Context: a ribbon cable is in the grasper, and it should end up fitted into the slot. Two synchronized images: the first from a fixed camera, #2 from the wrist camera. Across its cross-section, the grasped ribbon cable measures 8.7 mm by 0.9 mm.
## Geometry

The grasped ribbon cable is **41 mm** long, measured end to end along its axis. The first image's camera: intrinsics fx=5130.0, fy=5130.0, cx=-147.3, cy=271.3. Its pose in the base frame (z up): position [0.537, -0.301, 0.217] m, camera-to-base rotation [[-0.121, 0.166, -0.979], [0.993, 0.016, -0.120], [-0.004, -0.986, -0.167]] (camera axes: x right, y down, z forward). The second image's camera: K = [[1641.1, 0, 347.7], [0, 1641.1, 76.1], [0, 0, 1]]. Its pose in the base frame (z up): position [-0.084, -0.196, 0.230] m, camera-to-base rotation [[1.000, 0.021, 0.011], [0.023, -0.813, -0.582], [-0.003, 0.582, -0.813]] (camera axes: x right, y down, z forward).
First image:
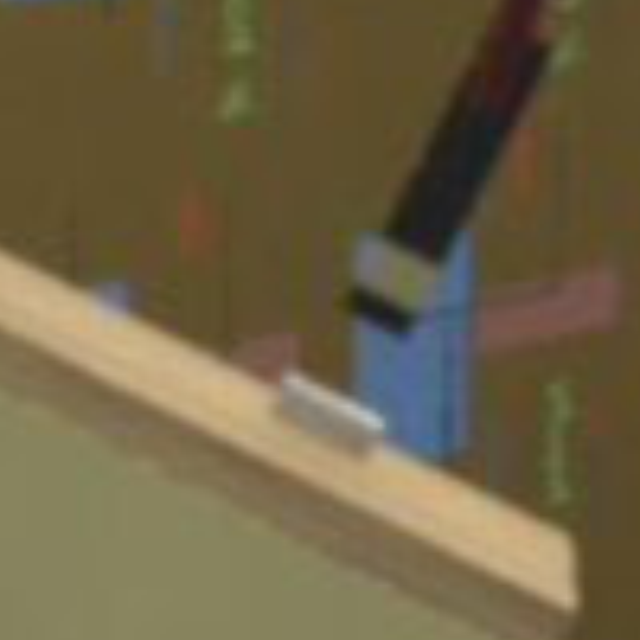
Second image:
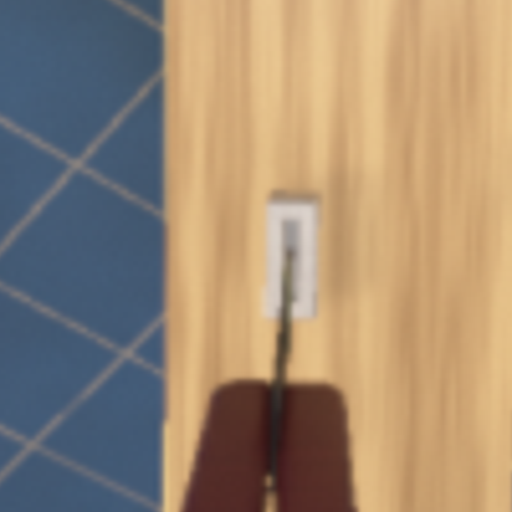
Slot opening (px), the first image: (334, 399)
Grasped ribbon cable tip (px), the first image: (372, 325)
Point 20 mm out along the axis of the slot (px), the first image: (408, 257)
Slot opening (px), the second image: (291, 261)
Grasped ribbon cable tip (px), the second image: (288, 289)
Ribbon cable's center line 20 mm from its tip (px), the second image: (282, 354)
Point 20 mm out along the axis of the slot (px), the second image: (286, 318)
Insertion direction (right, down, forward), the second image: [-0.01, -0.17, 0.99]
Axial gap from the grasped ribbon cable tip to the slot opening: 10 mm
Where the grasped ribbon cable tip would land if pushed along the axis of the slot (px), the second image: (291, 261)
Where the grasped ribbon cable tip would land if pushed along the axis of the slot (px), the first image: (334, 399)
